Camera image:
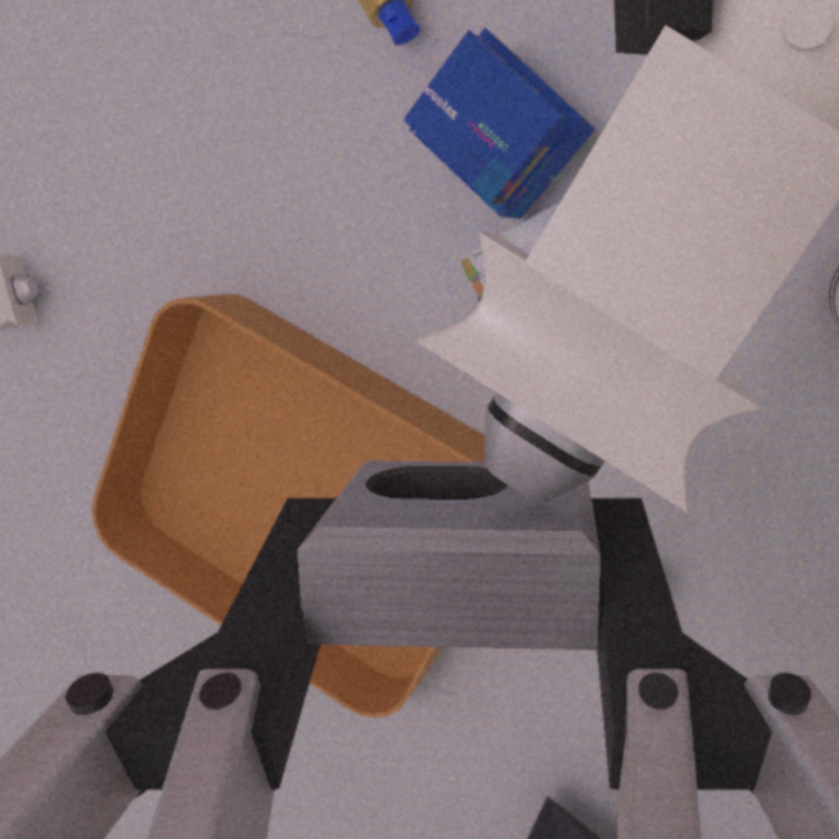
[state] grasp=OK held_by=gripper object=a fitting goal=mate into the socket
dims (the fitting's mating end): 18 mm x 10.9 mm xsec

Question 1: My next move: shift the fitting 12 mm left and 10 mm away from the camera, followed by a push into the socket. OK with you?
Not yet. Tilt the fitting's tail end 30.3 degrees left and 4.0 degrees away from the camera, pivoting on its tip. Turn it 7.5 degrees counterclockwise, as seen from its tail end. Then make that move, and slide it straight in.
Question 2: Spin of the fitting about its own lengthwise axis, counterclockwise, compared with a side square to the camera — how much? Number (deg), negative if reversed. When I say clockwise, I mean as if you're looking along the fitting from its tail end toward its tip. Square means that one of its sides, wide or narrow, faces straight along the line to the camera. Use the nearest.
1.3
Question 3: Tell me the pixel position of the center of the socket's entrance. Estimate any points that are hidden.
[437, 481]
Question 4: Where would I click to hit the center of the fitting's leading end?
[515, 480]
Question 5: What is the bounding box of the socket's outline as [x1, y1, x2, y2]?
[370, 467, 503, 497]
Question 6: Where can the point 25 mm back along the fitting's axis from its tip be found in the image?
[609, 332]
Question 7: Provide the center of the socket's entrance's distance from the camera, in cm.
11.7 cm
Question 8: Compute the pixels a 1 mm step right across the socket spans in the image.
6.5
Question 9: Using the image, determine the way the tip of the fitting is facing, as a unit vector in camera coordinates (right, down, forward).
[-0.51, 0.83, 0.22]
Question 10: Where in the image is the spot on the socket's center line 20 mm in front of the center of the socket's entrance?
[435, 354]
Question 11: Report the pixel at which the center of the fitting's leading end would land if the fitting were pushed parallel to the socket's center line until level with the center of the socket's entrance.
[515, 503]
